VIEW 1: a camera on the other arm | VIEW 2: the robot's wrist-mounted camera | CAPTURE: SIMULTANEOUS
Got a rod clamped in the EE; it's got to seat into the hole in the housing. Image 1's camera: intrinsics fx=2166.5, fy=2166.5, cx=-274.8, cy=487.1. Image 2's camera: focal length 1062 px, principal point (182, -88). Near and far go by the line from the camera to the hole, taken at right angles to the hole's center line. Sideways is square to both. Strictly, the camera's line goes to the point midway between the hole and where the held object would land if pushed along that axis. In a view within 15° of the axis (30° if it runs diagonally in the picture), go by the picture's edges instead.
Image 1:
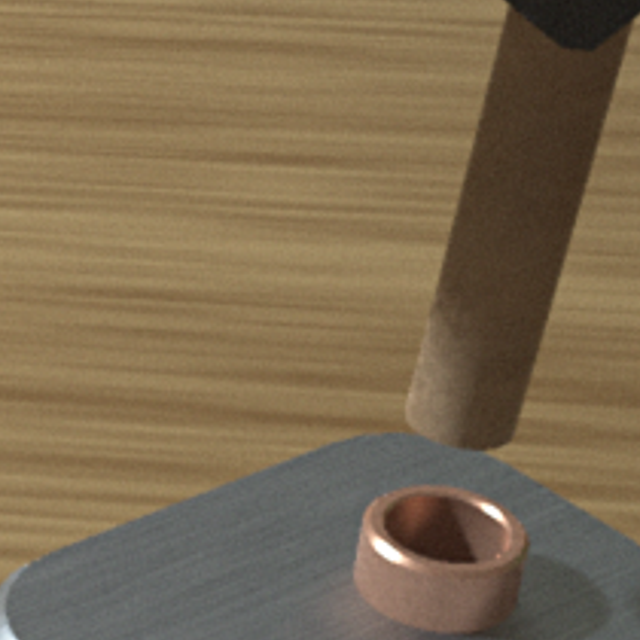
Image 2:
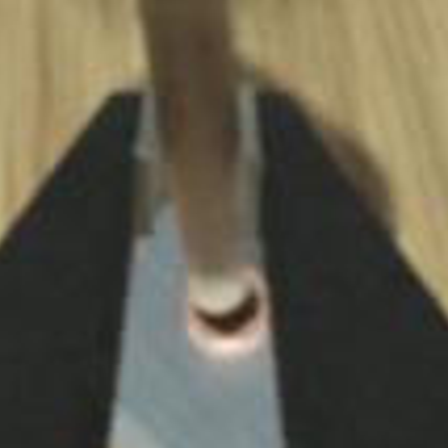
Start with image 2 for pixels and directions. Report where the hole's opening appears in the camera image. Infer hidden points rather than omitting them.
(227, 300)
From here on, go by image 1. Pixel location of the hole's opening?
(446, 526)
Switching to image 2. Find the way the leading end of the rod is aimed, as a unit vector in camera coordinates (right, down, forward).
[0.08, 0.67, 0.74]
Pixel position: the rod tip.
(217, 282)
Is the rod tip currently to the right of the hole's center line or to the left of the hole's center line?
left
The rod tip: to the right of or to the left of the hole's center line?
left
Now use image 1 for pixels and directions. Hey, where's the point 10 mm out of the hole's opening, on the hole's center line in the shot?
(471, 407)
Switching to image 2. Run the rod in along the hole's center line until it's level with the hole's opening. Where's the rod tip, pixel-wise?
(218, 304)
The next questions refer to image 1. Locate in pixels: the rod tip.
(459, 422)
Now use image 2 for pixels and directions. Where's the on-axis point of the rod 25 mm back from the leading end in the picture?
(204, 186)
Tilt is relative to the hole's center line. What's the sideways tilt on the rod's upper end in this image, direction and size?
Left, 2°
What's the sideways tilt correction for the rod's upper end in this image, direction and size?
Right, 2°
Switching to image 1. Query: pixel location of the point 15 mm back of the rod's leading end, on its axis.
(512, 227)
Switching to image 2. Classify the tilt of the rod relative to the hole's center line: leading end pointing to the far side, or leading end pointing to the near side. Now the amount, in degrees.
3° to the near side
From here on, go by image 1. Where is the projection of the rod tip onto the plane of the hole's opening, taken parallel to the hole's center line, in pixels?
(440, 517)
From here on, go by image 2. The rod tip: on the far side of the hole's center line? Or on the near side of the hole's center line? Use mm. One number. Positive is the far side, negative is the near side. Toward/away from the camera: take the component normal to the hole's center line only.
-0.5
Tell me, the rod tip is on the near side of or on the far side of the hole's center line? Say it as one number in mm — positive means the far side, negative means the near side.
-0.5
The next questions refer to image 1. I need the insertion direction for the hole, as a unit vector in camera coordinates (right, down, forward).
[0.02, 0.83, 0.56]
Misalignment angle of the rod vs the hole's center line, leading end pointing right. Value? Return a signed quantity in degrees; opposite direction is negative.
-3
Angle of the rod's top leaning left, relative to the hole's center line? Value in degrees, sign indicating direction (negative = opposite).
-3
